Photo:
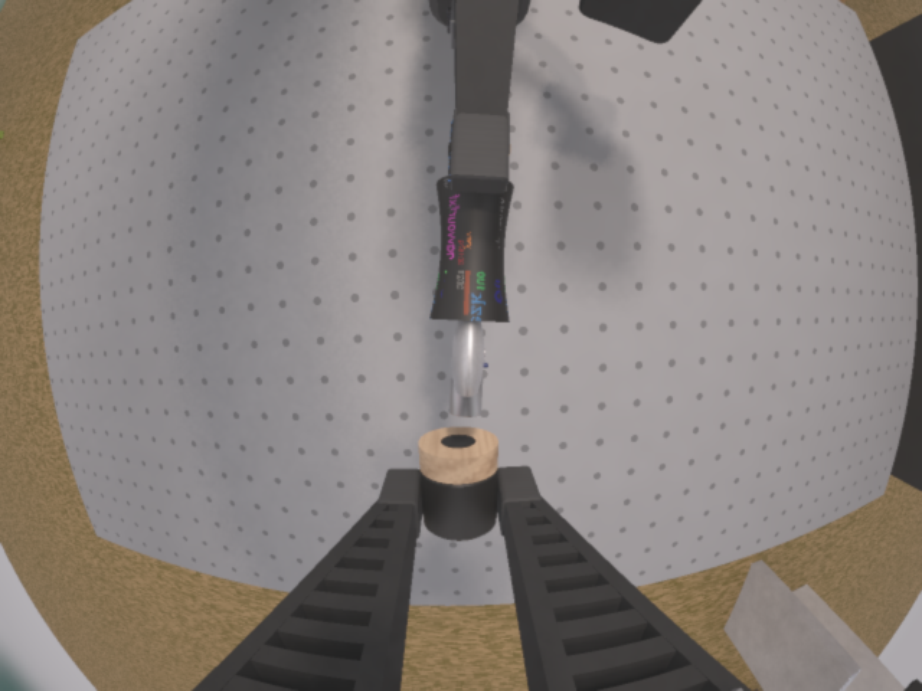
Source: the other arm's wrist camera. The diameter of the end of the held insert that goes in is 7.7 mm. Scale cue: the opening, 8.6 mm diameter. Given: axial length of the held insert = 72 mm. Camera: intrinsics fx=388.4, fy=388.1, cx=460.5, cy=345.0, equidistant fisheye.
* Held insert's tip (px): (465, 413)
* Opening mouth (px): (458, 441)
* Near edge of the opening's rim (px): (458, 448)
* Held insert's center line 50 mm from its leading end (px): (474, 203)
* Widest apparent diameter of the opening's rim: 35 px
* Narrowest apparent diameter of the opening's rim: 14 px
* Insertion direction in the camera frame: [0.02, 0.99, 0.17]
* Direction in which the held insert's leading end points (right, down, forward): [-0.04, 1.00, 0.07]
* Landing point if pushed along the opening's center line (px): (465, 441)
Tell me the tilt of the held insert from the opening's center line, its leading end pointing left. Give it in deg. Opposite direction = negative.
+4
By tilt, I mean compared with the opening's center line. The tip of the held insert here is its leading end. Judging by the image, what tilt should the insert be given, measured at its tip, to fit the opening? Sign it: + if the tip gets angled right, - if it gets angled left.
4°
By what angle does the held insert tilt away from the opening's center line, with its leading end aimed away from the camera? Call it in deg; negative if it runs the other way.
-6
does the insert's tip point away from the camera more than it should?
no
